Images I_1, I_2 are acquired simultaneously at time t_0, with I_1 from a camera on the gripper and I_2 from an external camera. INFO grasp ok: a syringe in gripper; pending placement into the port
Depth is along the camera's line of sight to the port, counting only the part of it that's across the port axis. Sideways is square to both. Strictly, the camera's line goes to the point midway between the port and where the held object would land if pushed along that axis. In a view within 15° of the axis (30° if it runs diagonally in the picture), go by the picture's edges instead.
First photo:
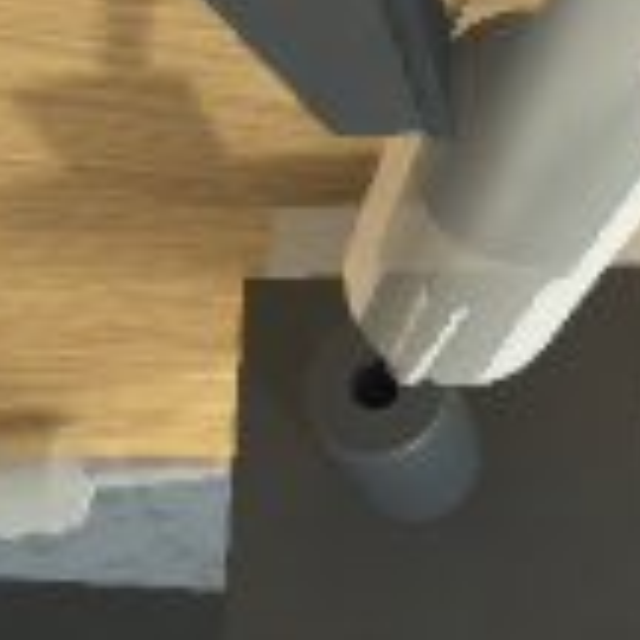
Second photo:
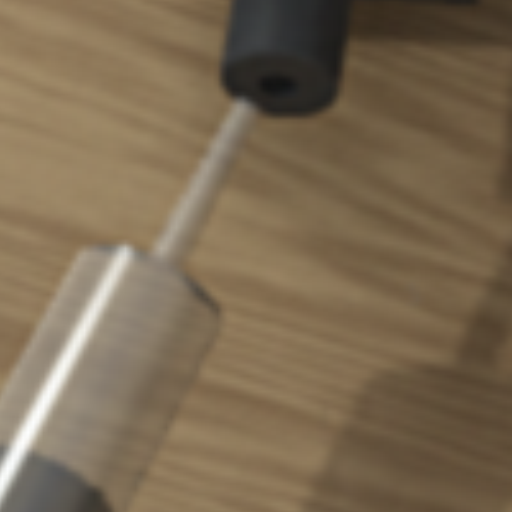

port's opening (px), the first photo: (375, 384)
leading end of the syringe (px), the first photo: (405, 366)
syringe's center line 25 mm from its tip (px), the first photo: (457, 275)
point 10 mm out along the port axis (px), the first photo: (357, 351)
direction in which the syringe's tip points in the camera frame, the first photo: [-0.28, 0.42, 0.86]
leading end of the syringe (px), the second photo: (248, 109)
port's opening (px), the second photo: (278, 86)
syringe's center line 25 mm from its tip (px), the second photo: (149, 293)
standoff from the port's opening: 2.8 mm
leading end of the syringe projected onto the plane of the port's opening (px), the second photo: (252, 88)
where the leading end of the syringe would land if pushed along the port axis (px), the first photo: (410, 375)

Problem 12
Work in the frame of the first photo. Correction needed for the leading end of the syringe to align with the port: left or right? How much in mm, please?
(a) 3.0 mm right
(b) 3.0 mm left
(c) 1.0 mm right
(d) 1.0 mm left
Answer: b

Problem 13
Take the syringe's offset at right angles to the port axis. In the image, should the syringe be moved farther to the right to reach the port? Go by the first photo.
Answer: No

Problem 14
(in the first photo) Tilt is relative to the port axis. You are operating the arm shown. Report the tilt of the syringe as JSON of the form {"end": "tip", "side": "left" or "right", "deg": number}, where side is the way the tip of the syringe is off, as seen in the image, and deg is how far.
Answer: {"end": "tip", "side": "left", "deg": 14.6}

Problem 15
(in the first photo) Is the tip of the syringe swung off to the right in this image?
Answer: No.

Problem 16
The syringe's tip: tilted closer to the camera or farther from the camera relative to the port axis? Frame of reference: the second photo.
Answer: closer
